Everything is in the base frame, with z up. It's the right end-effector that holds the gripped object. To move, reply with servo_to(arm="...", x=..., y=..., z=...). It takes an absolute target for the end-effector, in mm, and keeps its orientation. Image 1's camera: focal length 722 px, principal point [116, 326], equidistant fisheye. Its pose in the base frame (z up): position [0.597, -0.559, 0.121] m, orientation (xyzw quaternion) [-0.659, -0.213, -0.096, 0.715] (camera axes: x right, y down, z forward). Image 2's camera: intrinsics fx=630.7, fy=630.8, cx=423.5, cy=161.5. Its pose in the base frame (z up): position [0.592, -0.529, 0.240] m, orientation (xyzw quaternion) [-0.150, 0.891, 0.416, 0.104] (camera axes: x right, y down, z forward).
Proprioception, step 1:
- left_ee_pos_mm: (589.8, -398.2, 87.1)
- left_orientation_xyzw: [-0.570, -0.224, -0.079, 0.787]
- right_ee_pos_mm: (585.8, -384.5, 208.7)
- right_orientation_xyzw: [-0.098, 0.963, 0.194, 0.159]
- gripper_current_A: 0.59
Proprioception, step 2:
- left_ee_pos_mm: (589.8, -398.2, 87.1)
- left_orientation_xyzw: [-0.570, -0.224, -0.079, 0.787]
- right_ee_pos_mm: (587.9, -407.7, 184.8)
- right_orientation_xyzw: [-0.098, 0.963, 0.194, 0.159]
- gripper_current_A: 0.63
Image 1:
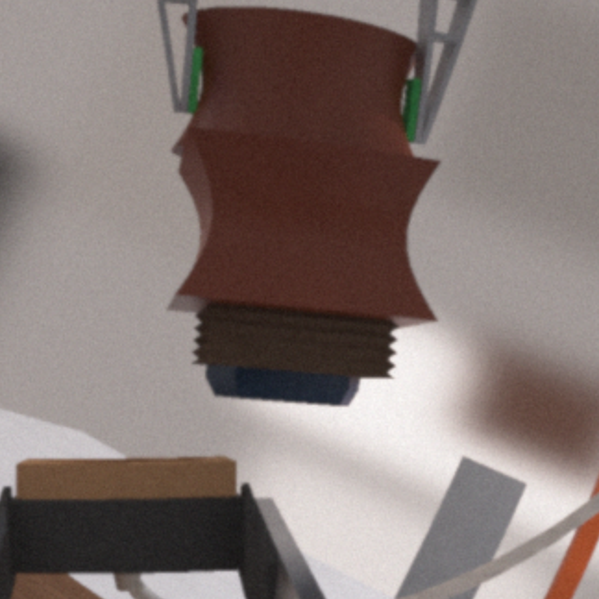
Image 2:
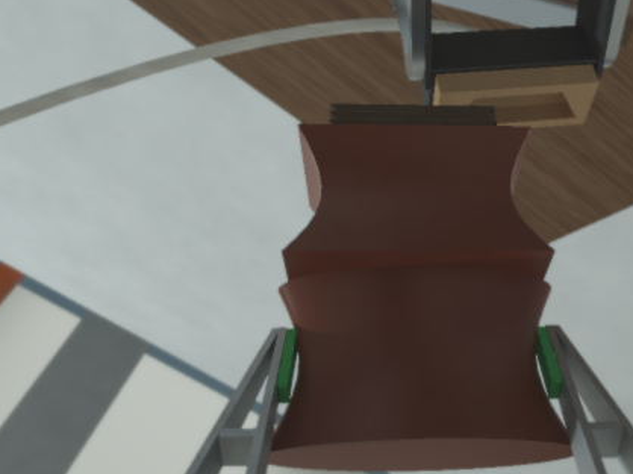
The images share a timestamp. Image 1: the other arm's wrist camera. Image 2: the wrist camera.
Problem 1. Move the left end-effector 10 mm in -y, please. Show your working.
Now at (589.8, -398.2, 87.1)
Move by (0.0, -10.0, 0.0)
x: 589.8 + 0.0 = 589.8
y: -398.2 - 10.0 = -408.2
z: 87.1 + 0.0 = 87.1
Answer: servo_to(arm="left", x=589.8, y=-408.2, z=87.1)

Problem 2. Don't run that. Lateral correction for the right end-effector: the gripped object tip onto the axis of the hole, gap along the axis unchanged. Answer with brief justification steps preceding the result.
Now at (587.9, -407.7, 184.8)
Move by (-31.8, 10.5, -15.9)
x: 587.9 - 31.8 = 556.1
y: -407.7 + 10.5 = -397.2
z: 184.8 - 15.9 = 168.9
Answer: servo_to(arm="right", x=556.1, y=-397.2, z=168.9)
